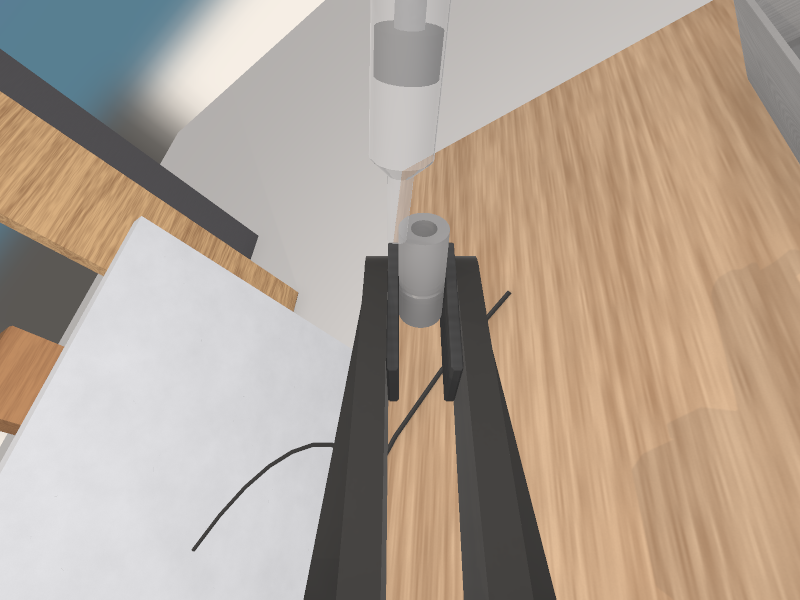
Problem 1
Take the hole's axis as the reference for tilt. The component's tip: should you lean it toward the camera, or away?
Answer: away

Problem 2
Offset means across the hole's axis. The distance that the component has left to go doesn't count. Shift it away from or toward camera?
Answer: Away

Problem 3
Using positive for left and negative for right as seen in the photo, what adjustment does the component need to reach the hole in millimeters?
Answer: -5.0 mm

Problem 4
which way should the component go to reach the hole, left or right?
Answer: right

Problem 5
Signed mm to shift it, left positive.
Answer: -5.0 mm

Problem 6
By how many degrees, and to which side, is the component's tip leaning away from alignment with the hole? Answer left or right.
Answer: 3 degrees, left
